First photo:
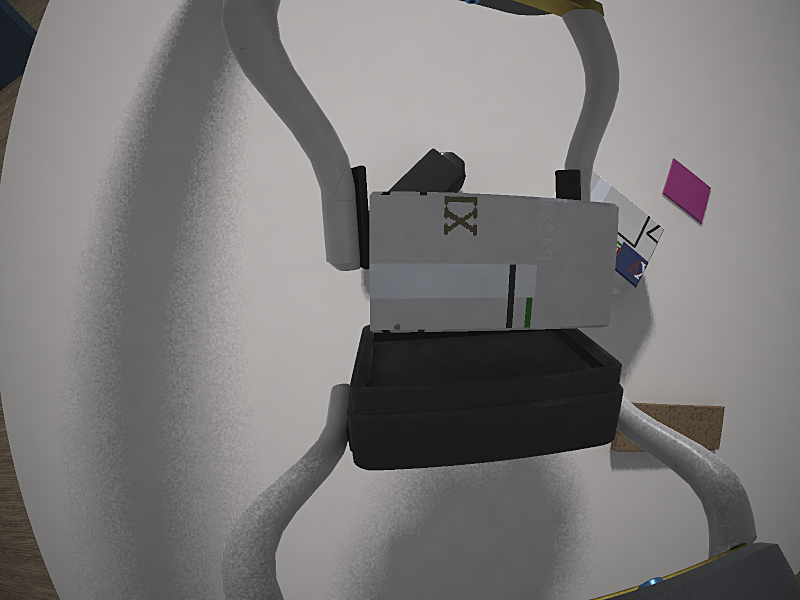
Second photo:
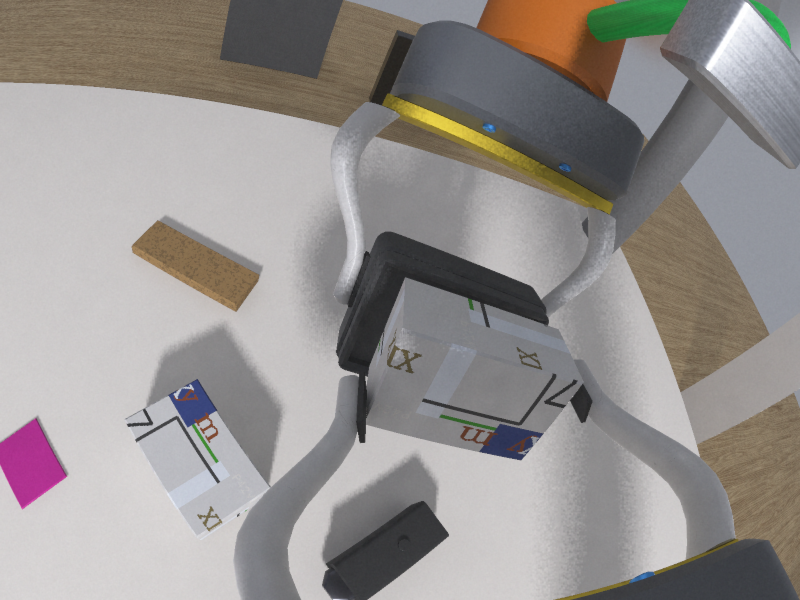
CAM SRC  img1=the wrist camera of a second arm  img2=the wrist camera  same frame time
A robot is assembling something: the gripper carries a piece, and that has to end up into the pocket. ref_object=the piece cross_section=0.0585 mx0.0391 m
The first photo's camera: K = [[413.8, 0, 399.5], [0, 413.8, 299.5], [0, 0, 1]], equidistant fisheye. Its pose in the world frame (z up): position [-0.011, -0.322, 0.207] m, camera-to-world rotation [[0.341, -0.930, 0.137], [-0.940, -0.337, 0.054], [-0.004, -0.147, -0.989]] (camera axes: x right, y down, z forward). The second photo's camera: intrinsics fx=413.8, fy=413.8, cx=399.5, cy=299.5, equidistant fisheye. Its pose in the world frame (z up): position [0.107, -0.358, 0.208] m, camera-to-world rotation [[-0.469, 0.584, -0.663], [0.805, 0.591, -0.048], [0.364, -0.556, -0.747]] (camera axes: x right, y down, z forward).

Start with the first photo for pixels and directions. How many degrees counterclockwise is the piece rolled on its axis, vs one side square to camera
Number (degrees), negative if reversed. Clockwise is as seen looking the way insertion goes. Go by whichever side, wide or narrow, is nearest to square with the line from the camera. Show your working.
Across its leading end, its midline runs from (373, 312) to (571, 309)
Square to the camera, that would run from (376, 305) to (580, 316)
So it's rolled about 15° counterclockwise
=> 15
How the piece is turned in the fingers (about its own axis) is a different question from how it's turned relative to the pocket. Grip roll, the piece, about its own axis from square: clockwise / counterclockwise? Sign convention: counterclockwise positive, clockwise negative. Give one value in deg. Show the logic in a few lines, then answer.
Across its leading end, its midline runs from (373, 312) to (571, 309)
Square in the fingers, that would run from (381, 322) to (551, 301)
So it's rolled about 21° clockwise
=> -21
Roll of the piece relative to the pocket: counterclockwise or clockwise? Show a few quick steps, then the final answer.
Across its leading end, its midline runs from (373, 312) to (571, 309)
Matched to the pocket, that would run from (373, 310) to (574, 310)
So it's rolled about 3° counterclockwise
=> Counterclockwise
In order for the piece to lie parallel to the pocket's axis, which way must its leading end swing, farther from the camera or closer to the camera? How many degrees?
Farther, 3 degrees
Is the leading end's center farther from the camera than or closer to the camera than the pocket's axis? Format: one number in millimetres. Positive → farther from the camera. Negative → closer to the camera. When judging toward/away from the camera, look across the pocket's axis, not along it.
-9.2
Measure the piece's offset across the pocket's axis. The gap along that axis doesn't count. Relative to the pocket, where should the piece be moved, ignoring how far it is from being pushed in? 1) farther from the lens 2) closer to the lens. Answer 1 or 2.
1
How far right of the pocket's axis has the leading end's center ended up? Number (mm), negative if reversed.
0.4
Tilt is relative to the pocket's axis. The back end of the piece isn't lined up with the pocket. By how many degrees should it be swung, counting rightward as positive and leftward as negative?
-3°
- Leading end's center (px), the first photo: (478, 310)
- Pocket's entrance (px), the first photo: (477, 343)
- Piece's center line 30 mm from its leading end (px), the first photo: (482, 199)
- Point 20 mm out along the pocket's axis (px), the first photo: (477, 278)
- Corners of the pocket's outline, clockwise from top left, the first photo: (373, 326), (551, 315), (609, 362), (364, 383)
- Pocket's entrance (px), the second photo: (444, 344)
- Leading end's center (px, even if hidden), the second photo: (463, 347)
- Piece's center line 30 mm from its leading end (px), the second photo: (472, 406)
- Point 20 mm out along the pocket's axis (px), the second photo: (451, 377)
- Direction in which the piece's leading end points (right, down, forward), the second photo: [0.03, -0.50, 0.86]
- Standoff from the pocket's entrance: 12.9 mm
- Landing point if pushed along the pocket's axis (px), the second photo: (457, 327)
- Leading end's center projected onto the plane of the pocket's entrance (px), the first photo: (478, 355)
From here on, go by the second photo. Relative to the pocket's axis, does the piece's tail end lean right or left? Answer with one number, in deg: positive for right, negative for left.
-4
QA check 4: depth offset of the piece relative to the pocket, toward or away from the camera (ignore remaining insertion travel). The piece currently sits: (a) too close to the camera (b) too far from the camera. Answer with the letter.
a
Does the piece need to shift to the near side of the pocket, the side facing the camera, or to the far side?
far
